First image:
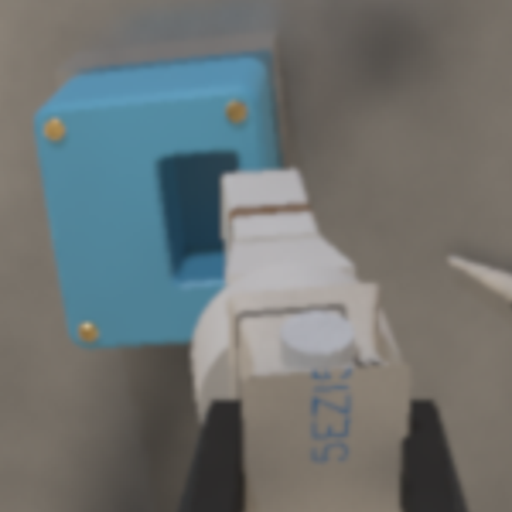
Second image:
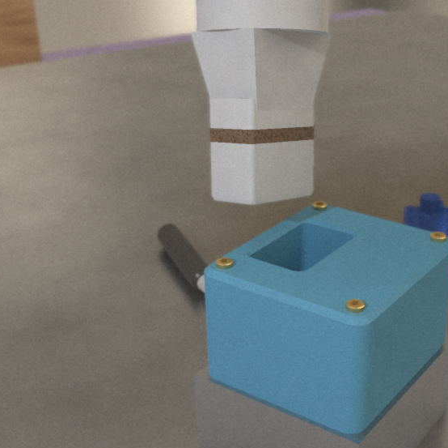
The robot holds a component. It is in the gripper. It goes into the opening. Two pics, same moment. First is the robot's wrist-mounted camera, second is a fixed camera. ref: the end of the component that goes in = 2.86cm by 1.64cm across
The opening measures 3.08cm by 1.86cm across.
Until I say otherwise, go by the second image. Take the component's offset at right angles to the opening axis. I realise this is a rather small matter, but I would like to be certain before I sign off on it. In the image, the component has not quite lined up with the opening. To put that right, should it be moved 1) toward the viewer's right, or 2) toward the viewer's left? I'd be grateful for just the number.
1
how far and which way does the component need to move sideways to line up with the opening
11.8 mm right
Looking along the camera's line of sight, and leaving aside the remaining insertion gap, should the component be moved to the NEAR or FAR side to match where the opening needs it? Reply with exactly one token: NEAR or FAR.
NEAR
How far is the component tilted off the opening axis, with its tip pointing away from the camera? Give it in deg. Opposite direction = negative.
-14
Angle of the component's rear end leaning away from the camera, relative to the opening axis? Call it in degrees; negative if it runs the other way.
14
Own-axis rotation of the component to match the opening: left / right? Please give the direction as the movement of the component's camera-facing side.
Right
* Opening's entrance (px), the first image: (204, 219)
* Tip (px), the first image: (261, 227)
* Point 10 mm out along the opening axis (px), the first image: (200, 233)
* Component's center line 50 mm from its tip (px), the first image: (293, 360)
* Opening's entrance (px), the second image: (303, 243)
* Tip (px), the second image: (263, 197)
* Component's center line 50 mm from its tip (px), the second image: (262, 19)
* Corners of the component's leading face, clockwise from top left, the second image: (212, 200), (273, 191), (312, 195), (253, 205)
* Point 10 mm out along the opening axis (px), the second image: (303, 211)
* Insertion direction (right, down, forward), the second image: [-0.01, 0.88, 0.48]
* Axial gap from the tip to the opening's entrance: 11.5 mm
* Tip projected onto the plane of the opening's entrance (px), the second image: (263, 233)
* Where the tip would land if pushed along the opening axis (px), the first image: (263, 211)
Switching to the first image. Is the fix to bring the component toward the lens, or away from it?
Away from the lens, 5.2 mm.
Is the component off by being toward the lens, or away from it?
Toward the lens, 5.2 mm.
